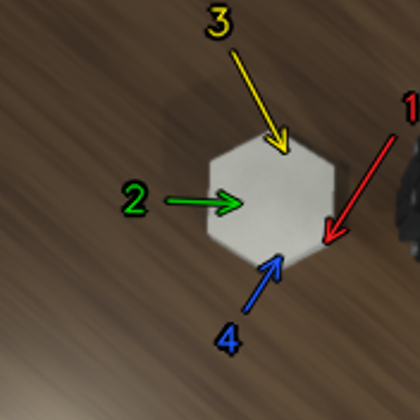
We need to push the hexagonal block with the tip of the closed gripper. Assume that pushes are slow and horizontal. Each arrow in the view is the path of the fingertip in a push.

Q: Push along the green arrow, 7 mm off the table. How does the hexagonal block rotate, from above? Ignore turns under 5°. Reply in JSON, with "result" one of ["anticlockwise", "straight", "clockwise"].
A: {"result": "straight"}

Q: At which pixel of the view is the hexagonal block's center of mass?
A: [271, 204]

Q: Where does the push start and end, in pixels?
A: From [167, 200] to [238, 203]
